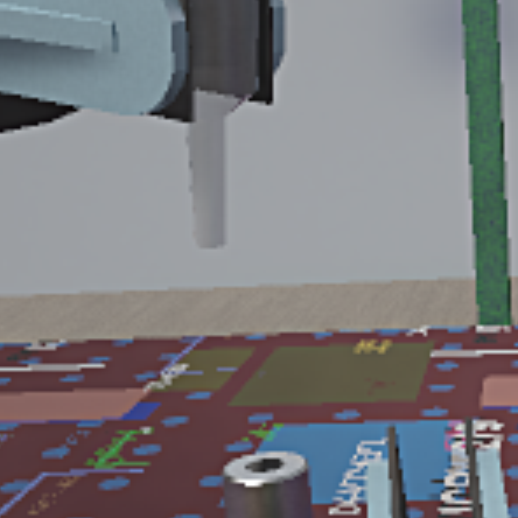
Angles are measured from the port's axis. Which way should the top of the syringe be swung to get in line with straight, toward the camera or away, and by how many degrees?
Away from the camera, 10.9°

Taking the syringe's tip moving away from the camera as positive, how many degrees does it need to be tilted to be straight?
-10.9°

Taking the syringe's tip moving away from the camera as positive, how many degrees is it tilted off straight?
10.9°

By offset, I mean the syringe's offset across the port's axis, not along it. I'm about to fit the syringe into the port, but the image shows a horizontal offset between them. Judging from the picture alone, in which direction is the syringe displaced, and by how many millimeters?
Left, 3.9 mm.

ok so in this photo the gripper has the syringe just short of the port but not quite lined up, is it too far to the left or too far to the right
too far to the left

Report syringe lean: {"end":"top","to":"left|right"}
{"end":"top","to":"right"}

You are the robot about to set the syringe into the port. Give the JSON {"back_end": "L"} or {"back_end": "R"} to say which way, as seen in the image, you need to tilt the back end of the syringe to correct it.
{"back_end": "L"}

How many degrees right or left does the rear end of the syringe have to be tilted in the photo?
3.0° left.
